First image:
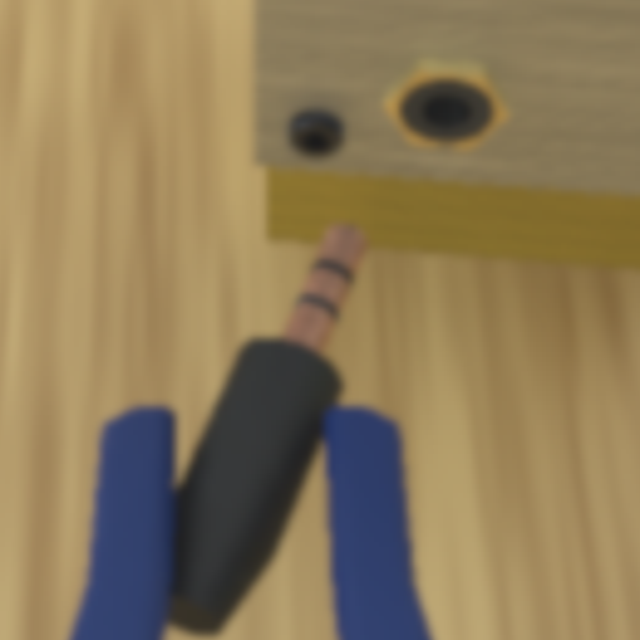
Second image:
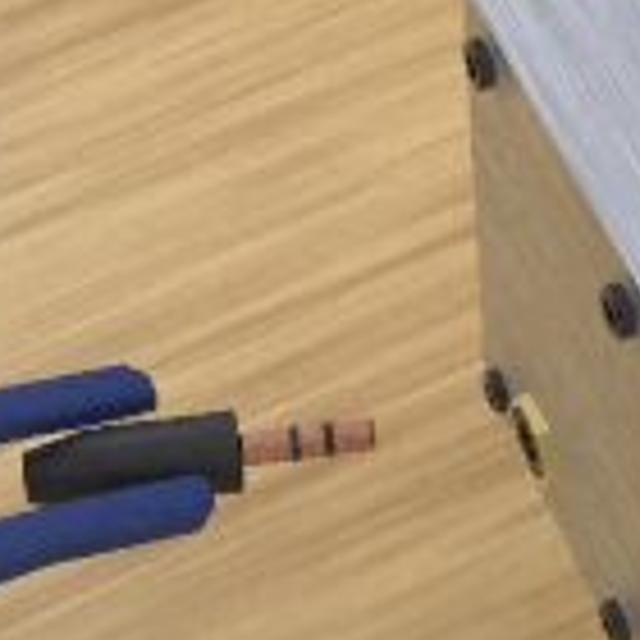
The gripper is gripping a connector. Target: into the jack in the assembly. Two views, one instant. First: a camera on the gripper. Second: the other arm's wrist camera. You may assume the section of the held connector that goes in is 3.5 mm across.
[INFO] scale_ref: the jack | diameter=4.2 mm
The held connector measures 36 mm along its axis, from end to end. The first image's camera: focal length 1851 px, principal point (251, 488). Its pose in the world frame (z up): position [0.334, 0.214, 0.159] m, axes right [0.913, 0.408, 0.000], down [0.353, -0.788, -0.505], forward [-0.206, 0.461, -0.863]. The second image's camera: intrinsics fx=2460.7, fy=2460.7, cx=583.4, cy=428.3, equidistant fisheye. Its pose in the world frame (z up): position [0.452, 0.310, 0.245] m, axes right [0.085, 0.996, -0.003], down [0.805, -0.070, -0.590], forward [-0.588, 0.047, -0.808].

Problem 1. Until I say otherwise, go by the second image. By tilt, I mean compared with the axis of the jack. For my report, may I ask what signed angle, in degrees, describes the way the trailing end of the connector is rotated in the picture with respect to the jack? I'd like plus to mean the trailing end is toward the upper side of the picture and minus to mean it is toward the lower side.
+12°
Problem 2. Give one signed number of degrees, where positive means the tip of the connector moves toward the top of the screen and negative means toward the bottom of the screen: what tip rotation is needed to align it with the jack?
12
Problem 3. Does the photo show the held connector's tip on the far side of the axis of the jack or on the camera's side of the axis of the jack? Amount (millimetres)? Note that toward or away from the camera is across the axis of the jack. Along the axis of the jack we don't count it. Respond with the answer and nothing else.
far side, 3.8 mm
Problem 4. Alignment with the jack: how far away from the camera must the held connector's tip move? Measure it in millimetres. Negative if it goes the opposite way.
-3.8
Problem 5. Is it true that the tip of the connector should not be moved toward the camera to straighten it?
Yes
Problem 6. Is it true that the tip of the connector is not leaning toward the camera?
No
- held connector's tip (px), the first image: (349, 234)
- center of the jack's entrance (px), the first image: (446, 111)
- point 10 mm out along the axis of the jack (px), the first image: (440, 205)
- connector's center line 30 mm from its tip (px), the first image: (216, 545)
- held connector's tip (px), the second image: (375, 433)
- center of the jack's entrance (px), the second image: (527, 442)
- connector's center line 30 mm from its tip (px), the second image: (84, 470)
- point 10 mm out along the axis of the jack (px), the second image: (436, 473)
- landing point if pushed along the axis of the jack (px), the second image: (501, 389)
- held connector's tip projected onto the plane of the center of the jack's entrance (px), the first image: (362, 102)
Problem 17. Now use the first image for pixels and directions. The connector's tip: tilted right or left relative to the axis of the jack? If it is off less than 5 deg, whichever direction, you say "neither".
right
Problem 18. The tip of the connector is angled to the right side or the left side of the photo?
It is angled to the right side.
